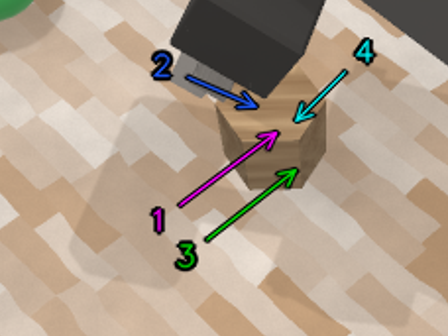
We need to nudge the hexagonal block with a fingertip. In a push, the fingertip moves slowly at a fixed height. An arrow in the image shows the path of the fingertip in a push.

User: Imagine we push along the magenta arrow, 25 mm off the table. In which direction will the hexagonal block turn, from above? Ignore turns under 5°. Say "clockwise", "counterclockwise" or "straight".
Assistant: counterclockwise
